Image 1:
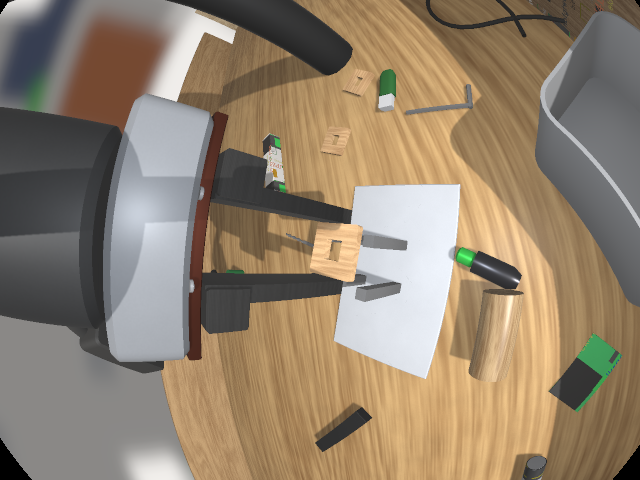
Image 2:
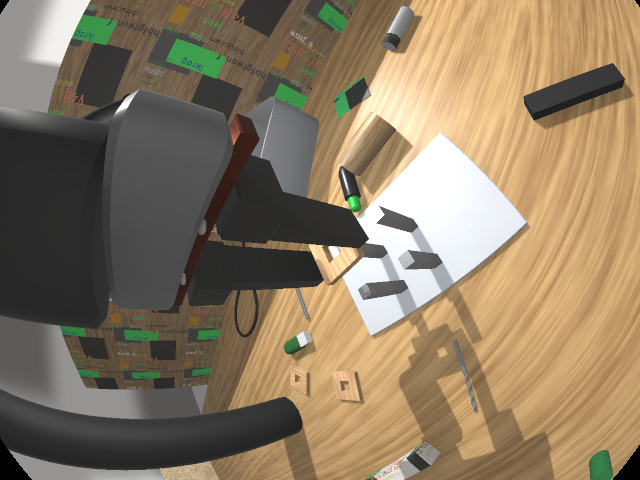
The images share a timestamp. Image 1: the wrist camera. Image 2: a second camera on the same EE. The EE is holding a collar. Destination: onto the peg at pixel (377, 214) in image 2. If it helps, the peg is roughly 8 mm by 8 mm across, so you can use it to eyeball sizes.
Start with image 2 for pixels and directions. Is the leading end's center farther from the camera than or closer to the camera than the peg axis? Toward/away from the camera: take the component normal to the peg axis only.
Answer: farther
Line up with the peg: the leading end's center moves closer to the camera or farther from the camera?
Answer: closer
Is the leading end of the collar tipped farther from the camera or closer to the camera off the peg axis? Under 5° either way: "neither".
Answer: neither
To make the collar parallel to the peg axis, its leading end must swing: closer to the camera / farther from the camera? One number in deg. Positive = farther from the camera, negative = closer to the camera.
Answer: 2.8
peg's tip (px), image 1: (360, 294)
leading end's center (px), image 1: (337, 250)
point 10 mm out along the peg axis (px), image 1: (351, 296)
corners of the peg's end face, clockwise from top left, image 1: (356, 287), (366, 290), (364, 302), (354, 298)
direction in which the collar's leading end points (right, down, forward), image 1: [0.68, 0.19, 0.71]
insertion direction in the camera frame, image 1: [0.69, 0.12, 0.71]
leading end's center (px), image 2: (337, 249)
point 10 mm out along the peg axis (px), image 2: (367, 211)
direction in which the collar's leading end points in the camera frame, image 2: [0.76, 0.09, 0.64]
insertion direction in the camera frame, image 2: [0.72, 0.14, 0.68]
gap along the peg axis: 18.1 mm
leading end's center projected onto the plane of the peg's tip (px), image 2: (355, 251)
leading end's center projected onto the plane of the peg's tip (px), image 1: (355, 251)
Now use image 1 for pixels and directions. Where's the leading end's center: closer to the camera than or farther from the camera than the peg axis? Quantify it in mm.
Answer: 2.3 mm farther
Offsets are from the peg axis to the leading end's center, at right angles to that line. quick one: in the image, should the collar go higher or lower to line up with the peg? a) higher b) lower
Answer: b
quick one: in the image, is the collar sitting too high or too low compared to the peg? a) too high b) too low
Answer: a
